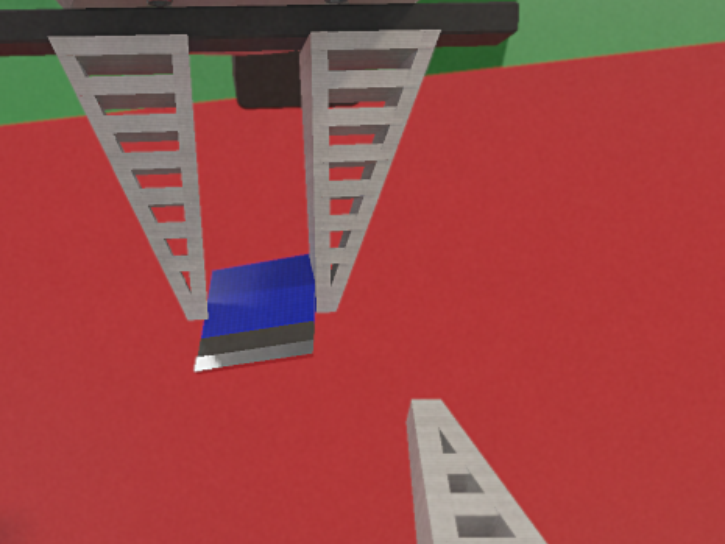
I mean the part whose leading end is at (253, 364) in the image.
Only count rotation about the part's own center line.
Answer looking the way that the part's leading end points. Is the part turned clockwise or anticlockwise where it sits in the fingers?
Clockwise
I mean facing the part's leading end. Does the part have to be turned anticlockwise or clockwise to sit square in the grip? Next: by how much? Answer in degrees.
15° clockwise
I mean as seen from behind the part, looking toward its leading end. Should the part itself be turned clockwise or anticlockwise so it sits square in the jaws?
Anticlockwise
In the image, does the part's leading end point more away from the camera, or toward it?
Toward
